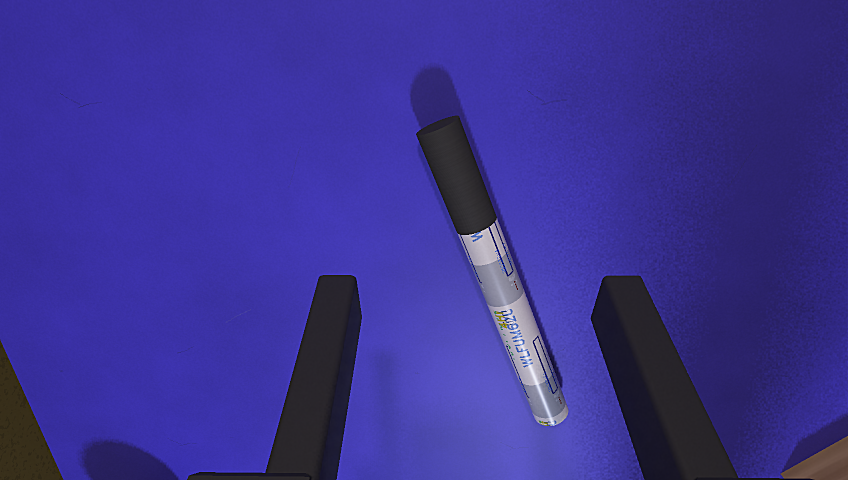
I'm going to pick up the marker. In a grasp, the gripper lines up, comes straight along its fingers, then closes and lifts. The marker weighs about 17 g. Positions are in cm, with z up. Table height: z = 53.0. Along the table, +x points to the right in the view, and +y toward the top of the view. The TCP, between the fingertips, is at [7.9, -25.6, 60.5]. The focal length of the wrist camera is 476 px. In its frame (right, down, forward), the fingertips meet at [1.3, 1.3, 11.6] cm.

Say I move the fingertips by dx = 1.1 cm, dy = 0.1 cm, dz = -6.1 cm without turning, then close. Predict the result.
It slips out of the fingers as they lift.

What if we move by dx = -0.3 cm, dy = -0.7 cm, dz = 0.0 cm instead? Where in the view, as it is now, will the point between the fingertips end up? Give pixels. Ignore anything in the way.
[463, 317]

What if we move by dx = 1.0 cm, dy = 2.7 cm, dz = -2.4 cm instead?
[512, 160]
